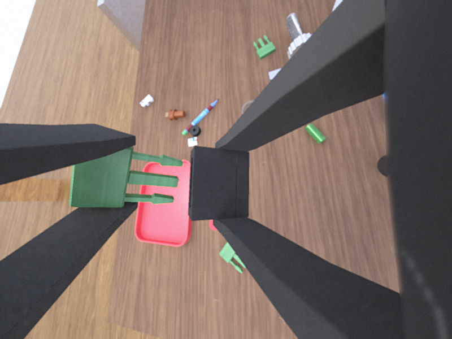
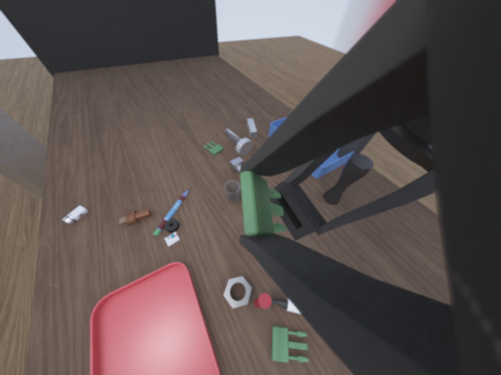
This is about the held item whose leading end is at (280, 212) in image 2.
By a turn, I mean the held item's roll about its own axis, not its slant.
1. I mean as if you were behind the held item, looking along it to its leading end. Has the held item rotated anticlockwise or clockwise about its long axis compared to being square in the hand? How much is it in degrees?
12° anticlockwise
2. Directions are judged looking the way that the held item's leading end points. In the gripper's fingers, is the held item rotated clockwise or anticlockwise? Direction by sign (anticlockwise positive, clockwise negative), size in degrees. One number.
+12
